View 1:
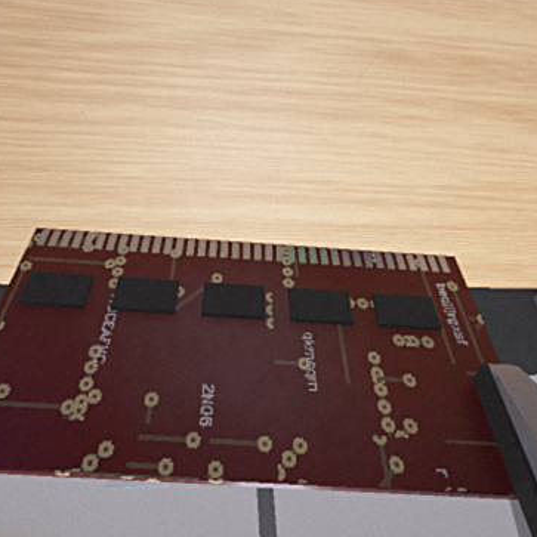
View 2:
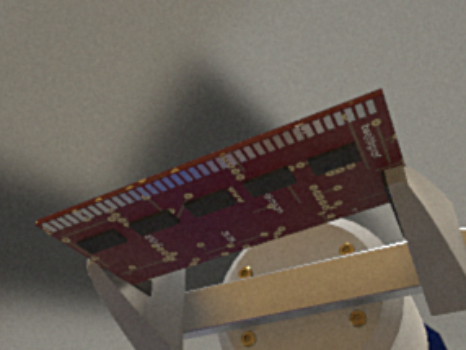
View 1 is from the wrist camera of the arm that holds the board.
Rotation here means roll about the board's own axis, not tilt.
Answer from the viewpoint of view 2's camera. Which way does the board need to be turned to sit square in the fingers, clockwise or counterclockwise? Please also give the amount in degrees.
Clockwise, 4°
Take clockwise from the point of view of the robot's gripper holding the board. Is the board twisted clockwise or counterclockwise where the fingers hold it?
Clockwise
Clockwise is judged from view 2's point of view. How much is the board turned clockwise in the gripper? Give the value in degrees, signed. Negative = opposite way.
-4
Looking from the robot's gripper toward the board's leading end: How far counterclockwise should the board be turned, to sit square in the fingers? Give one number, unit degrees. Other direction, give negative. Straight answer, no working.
4
